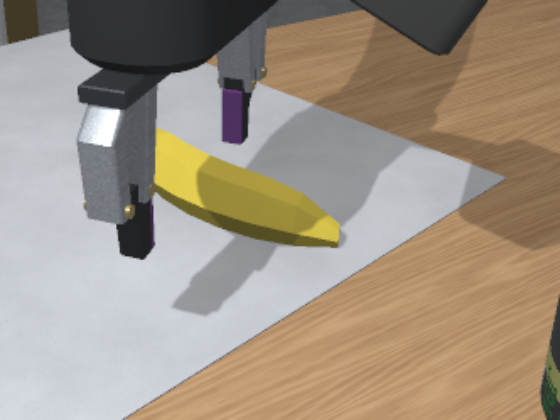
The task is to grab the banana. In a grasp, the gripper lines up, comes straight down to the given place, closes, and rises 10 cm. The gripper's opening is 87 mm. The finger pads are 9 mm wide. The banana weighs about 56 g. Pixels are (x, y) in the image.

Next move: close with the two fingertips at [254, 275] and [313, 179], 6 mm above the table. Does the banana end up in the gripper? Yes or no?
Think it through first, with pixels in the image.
Way in: clear.
The fingers overlap it by 17 mm from their tips.
Width at the pads: 25 mm
Once gripped, the pads press on it about 10° from head-on.
Weight: about 56 g
Center of mass: [205, 182], 47 mm horizontally from the middle of where it's gripped
The pads can hold that.
Answer: Yes
